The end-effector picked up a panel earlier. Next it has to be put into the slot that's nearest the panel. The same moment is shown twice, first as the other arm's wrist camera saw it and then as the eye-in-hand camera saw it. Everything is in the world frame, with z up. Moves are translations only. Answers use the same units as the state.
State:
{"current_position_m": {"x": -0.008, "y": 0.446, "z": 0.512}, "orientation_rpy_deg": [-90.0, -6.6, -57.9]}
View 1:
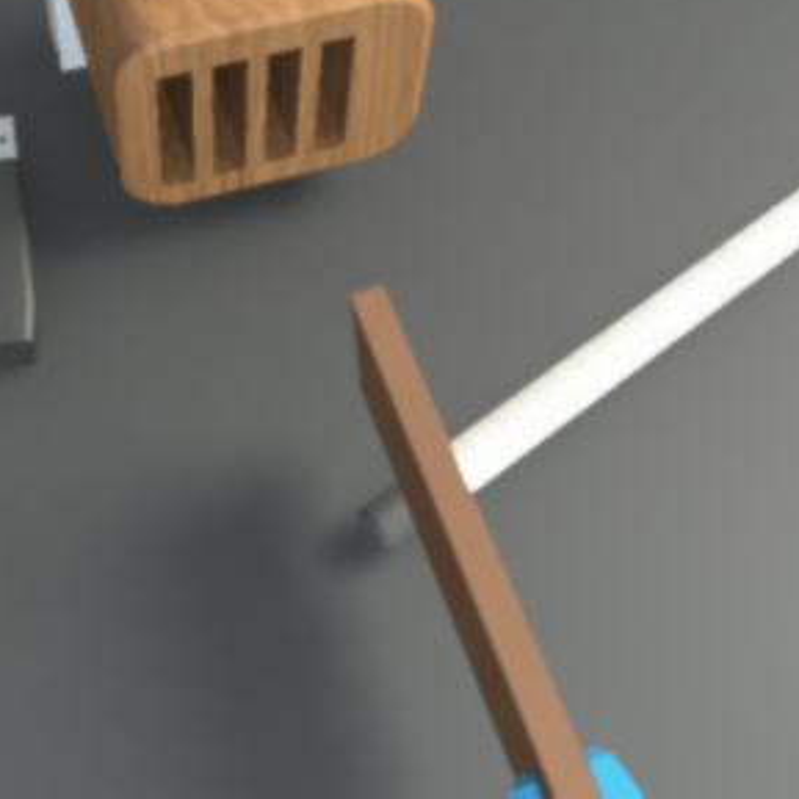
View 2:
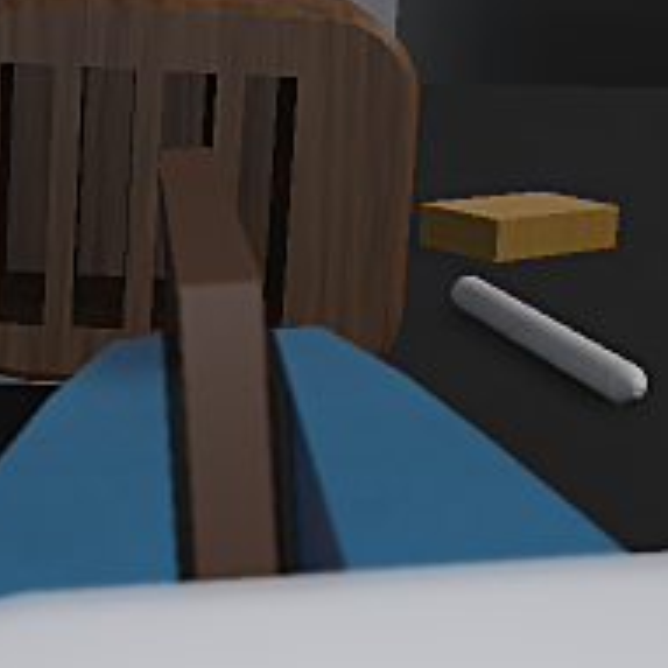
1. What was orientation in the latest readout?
[-90.0, -6.6, -57.9]

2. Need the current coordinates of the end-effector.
{"x": -0.008, "y": 0.446, "z": 0.512}
